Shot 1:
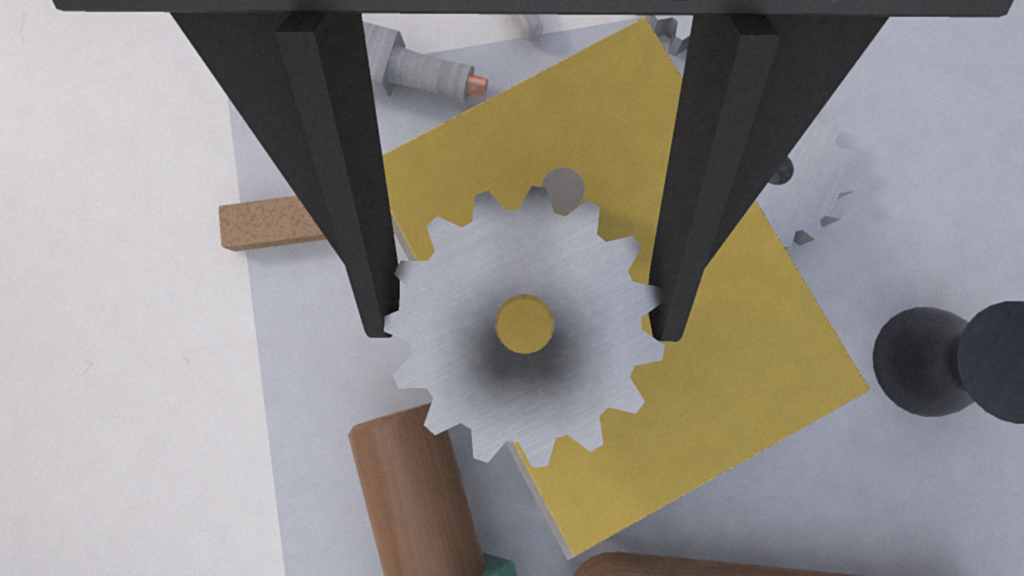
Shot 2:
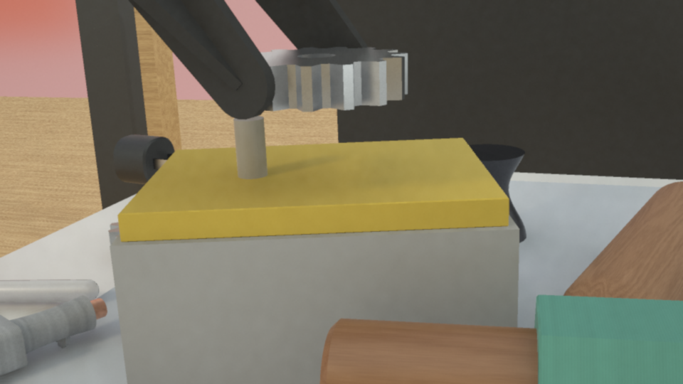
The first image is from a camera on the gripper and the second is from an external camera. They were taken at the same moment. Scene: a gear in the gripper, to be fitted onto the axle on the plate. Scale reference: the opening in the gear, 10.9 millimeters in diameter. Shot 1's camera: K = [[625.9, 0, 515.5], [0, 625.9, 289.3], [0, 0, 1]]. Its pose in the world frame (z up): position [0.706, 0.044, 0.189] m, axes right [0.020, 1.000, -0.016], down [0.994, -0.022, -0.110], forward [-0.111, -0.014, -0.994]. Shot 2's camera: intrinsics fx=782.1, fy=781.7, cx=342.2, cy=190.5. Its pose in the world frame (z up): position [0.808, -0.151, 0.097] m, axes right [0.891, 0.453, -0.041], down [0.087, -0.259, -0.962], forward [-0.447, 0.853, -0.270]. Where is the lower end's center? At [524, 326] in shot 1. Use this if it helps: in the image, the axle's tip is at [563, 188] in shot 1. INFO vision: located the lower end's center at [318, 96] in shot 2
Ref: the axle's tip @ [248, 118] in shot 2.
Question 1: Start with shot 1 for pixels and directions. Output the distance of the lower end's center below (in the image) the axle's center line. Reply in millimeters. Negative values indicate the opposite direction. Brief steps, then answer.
Lower end at [524, 326], axle at [563, 188]
Gap along the axis ≈ 9.5 mm
Pushed straight on, it lands at [524, 328]
Its miss has a component of 139.7 px down in the image
Scale that way ≈ 4.54 px/mm
Offset = 139.7 / 4.54 = 30.8 mm
So: +30.8
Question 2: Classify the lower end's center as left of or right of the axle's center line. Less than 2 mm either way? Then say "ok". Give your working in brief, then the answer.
Lower end at [524, 326], axle at [563, 188]
Gap along the axis ≈ 9.5 mm
Pushed straight on, it lands at [524, 328]
Its miss has a component of 39.1 px left
Scale that way ≈ 4.59 px/mm
Offset = 39.1 / 4.59 = 8.5 mm
So: Left
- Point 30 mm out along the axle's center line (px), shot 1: [573, 141]
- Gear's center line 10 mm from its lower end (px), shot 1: [524, 324]
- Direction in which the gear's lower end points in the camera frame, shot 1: [0.01, 0.10, 1.00]
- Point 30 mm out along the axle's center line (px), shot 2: [241, 21]
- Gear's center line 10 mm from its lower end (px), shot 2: [316, 61]
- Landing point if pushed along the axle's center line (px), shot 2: [319, 128]
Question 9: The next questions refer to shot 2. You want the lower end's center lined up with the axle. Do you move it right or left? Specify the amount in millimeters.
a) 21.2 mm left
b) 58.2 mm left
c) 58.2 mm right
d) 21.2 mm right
a
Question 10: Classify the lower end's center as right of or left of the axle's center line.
Right
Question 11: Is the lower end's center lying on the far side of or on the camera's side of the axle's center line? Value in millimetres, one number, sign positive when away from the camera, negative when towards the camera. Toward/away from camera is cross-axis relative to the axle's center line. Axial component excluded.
-23.9
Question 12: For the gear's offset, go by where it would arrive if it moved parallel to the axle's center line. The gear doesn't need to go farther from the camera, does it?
Yes, it does.
